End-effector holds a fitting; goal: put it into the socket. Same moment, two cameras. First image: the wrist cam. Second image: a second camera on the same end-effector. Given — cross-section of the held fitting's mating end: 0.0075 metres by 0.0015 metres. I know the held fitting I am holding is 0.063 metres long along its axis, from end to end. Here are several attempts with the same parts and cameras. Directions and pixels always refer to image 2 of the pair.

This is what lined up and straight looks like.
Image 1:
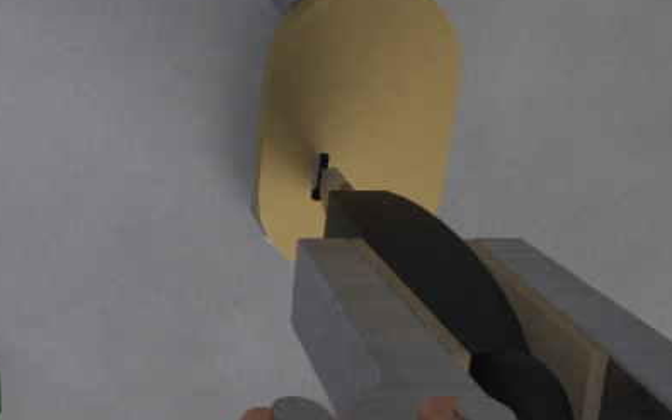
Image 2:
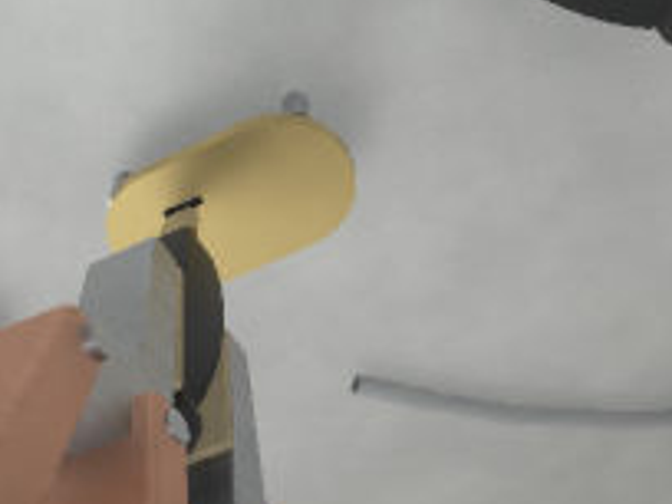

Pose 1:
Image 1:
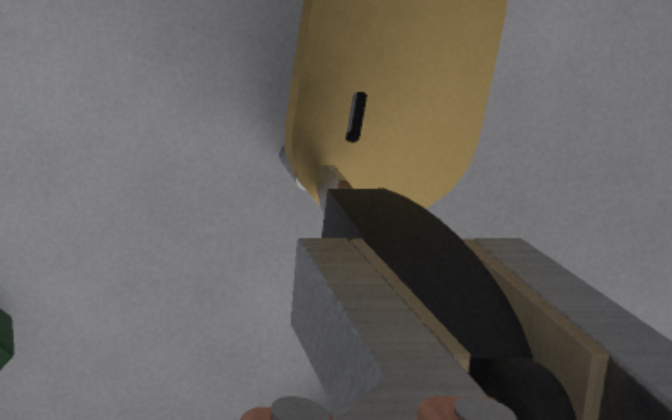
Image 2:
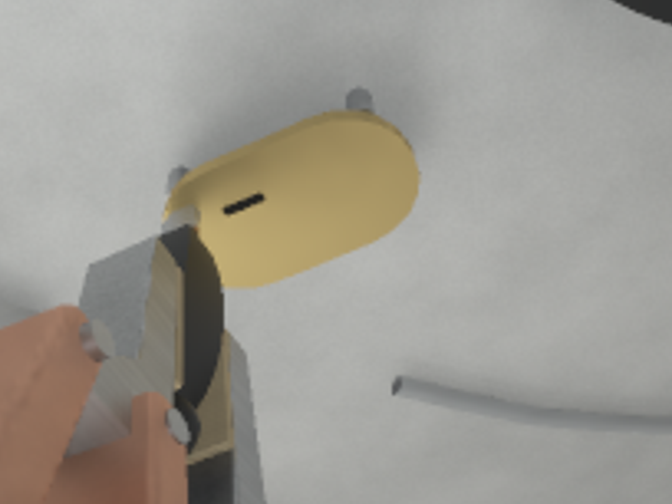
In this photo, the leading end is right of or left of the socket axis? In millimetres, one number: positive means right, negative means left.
-11
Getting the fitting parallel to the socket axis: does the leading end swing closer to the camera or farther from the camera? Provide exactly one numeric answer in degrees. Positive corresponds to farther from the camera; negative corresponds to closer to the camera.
1
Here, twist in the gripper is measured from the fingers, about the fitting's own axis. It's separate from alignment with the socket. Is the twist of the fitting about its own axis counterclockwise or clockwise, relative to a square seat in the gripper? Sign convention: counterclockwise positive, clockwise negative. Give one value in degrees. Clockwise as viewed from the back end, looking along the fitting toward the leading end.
0
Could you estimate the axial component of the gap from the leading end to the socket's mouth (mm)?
0 mm

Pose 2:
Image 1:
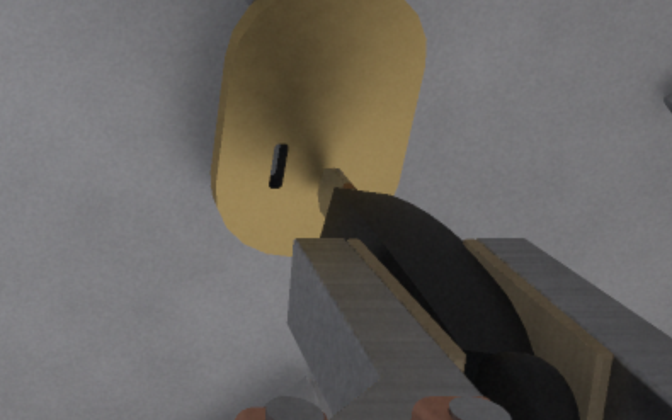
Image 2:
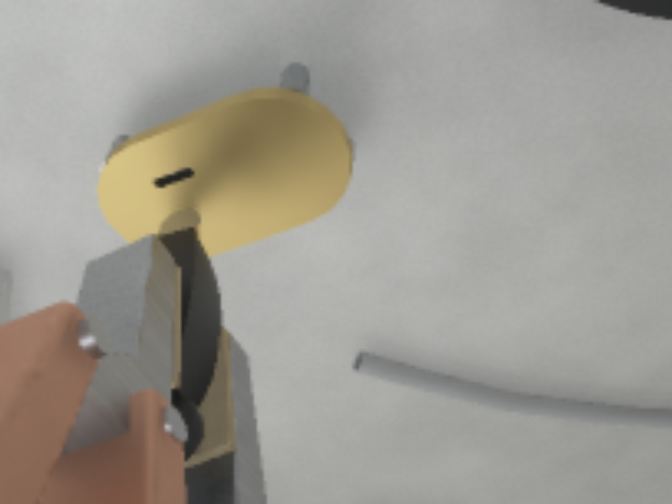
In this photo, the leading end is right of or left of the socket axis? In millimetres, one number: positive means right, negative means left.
3
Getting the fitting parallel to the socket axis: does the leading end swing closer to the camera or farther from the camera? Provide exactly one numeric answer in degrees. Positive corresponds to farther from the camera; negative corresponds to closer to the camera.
-6
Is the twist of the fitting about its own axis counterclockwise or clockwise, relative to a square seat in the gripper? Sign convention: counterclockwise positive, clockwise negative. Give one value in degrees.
-9
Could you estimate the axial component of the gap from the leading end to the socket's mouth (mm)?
1 mm

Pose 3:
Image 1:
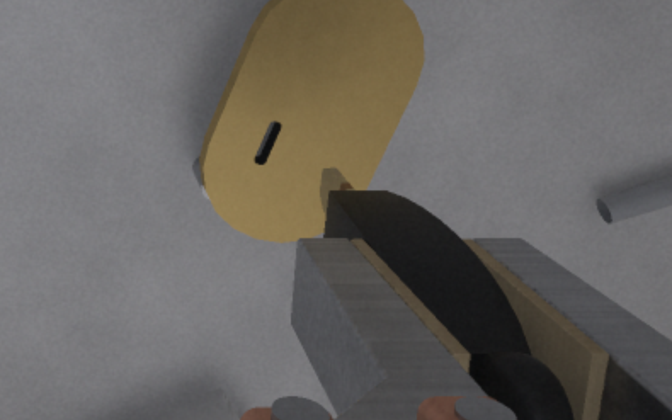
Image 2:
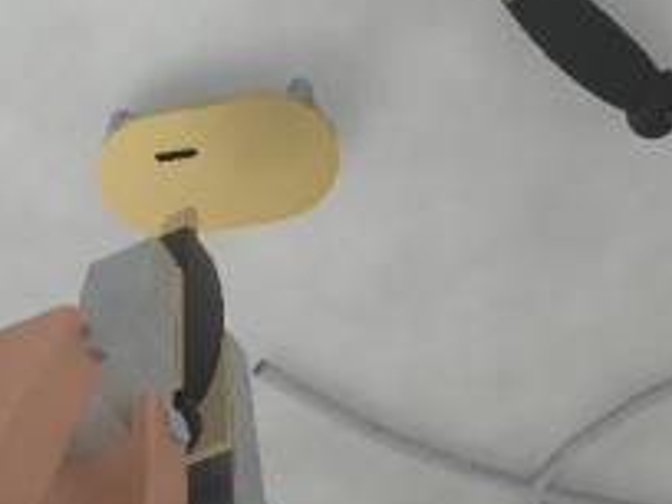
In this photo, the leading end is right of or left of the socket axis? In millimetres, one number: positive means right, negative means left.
3
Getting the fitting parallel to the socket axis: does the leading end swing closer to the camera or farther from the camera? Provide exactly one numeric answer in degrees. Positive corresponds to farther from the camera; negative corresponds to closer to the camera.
2
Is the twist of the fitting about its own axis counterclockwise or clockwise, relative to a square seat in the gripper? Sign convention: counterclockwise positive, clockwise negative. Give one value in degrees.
0
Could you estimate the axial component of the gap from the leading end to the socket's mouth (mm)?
15 mm

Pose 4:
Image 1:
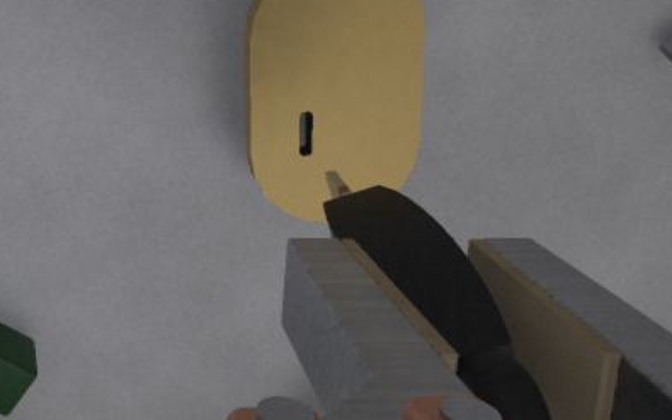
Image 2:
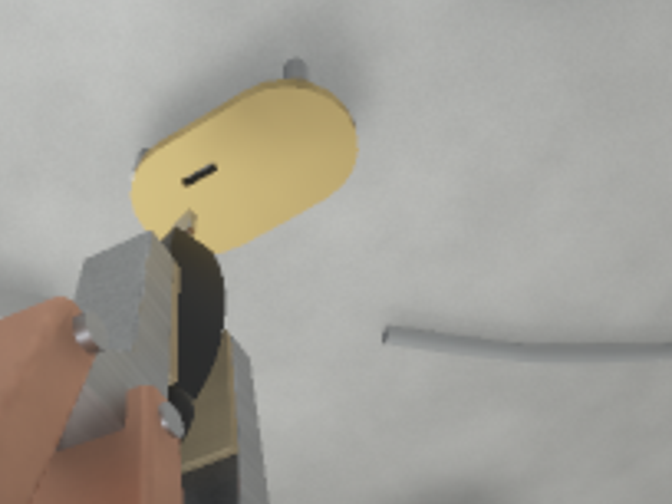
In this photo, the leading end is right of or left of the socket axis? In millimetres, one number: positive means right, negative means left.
-2
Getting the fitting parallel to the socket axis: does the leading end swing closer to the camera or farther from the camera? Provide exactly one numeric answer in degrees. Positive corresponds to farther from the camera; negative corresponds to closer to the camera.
-2
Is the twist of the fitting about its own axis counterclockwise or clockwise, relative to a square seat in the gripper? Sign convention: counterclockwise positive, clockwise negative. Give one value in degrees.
21
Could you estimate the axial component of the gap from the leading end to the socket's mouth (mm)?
16 mm
